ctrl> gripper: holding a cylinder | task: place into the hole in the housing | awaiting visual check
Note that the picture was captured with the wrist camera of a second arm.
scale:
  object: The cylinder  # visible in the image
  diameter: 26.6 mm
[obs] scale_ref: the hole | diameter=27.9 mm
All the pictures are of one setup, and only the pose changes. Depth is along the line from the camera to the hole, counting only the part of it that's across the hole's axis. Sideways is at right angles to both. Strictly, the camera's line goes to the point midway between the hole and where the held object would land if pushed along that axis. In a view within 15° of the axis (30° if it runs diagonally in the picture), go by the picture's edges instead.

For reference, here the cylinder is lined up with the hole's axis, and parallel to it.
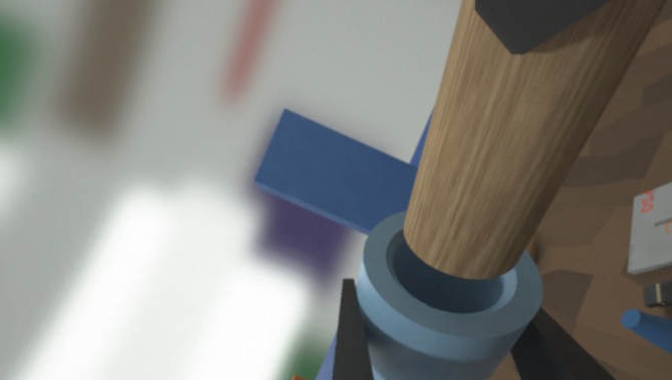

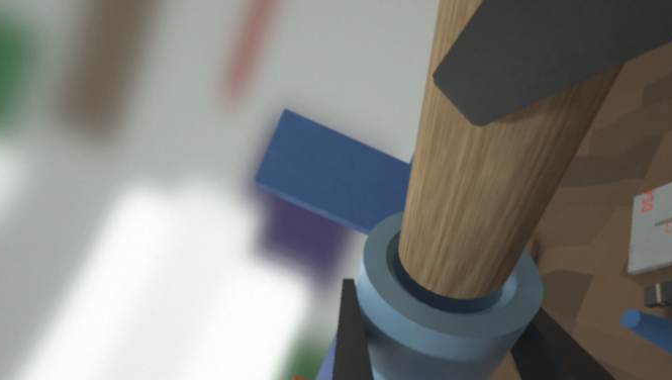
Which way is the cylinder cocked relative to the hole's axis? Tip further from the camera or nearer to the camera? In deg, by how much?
7° further

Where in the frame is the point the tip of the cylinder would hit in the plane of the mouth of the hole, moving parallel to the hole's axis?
(449, 263)

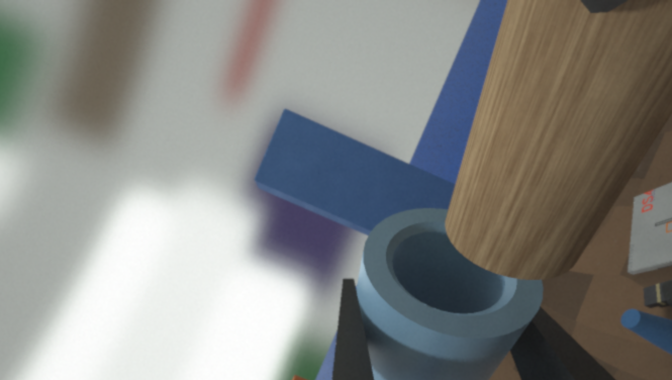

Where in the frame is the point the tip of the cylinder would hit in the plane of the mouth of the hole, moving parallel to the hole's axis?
(484, 282)

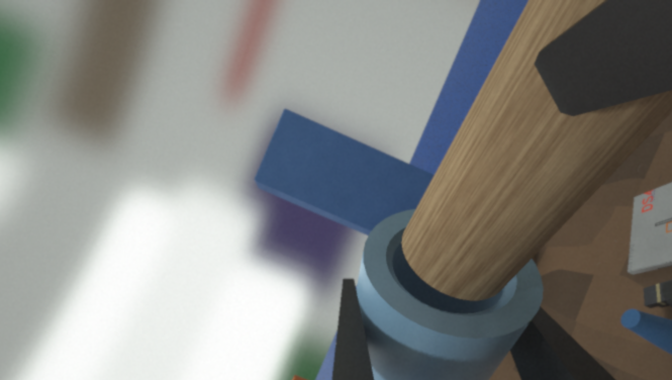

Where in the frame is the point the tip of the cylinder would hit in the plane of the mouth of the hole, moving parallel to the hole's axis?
(450, 263)

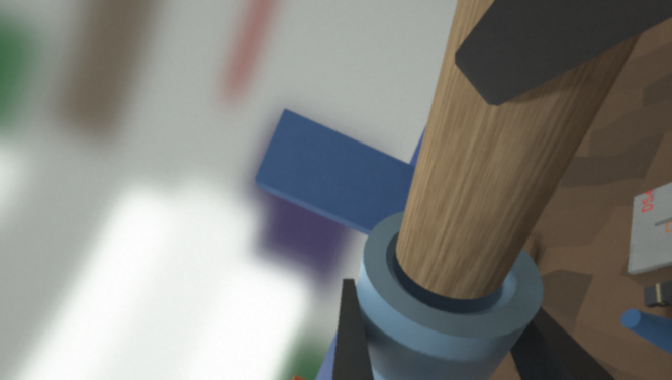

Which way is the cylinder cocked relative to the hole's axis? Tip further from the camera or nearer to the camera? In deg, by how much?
0°

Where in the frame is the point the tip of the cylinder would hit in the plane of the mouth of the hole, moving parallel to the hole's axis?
(447, 262)

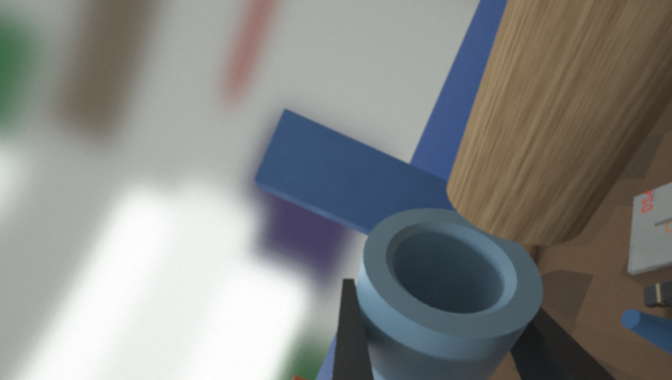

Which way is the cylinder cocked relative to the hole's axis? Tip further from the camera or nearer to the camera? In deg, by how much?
0°

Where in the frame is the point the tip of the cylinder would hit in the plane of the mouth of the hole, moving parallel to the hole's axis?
(476, 276)

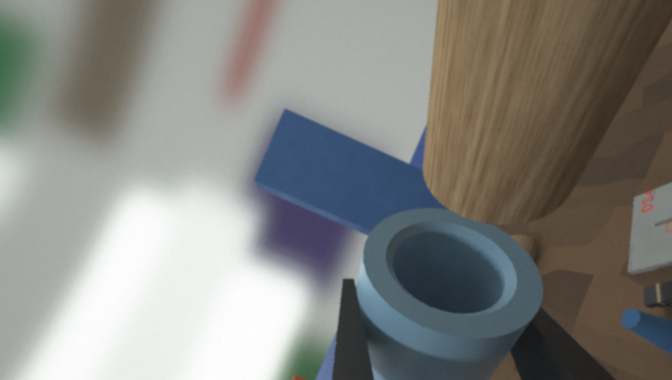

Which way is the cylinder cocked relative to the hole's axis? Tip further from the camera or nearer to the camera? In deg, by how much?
17° further

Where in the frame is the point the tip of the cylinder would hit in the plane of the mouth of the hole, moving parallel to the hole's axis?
(450, 276)

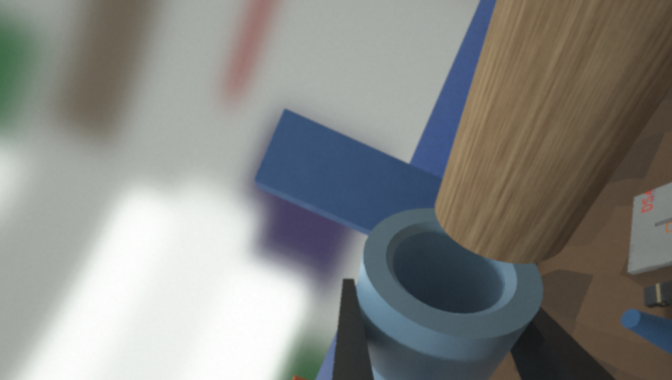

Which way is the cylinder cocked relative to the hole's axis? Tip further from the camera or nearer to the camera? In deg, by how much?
2° further

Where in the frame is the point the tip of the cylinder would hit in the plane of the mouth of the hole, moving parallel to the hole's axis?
(471, 275)
